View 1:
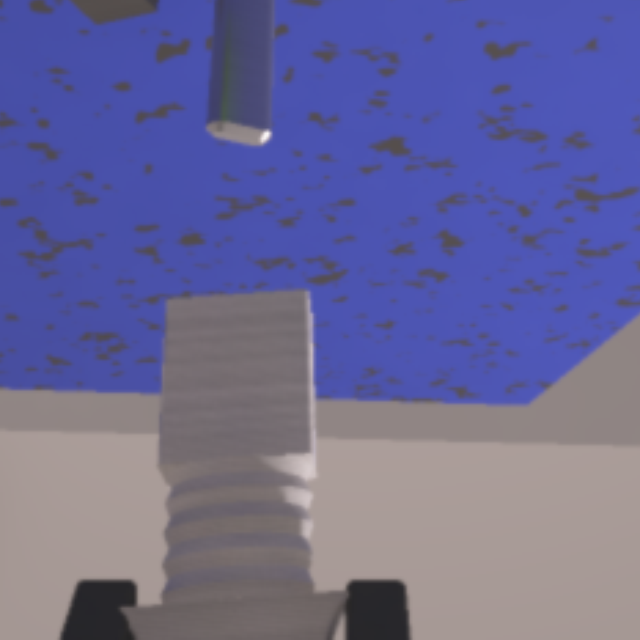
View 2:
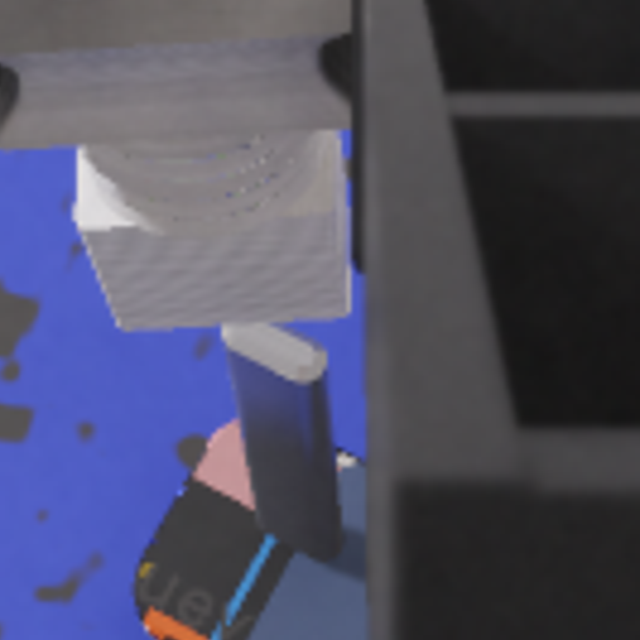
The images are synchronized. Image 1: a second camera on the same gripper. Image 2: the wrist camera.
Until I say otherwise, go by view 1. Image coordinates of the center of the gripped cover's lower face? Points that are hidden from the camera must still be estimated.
(241, 309)
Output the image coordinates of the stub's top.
(238, 138)
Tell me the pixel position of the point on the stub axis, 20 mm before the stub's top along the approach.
(232, 259)
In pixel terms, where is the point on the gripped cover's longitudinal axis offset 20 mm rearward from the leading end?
(239, 460)
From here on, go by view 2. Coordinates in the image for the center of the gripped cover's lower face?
(233, 252)
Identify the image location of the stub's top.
(273, 340)
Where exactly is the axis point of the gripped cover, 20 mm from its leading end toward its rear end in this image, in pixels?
(207, 149)
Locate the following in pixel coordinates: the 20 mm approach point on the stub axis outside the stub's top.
(261, 254)
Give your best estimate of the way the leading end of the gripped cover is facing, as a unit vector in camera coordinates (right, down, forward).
[0.06, 0.58, 0.81]
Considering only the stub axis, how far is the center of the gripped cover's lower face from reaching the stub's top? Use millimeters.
29 mm
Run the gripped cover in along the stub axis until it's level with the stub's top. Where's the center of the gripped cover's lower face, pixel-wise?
(254, 376)
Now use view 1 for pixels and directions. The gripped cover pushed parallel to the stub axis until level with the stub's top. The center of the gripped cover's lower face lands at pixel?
(248, 128)
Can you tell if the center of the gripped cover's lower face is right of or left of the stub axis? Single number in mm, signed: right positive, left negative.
2
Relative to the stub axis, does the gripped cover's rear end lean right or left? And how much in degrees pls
2 deg right
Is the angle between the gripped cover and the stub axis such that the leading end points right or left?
left
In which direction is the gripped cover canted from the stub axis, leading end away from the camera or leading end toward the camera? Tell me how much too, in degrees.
1 deg away
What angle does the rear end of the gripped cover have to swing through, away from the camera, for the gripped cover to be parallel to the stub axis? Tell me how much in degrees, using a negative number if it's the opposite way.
1
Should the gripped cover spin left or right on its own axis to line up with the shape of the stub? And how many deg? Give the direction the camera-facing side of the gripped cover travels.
30 deg right
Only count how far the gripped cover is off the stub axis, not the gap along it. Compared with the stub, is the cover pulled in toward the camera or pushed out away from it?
Pulled in
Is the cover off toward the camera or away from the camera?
toward the camera
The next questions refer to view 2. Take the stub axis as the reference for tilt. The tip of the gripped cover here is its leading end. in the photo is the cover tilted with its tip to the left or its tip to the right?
right
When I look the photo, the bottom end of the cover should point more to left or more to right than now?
left
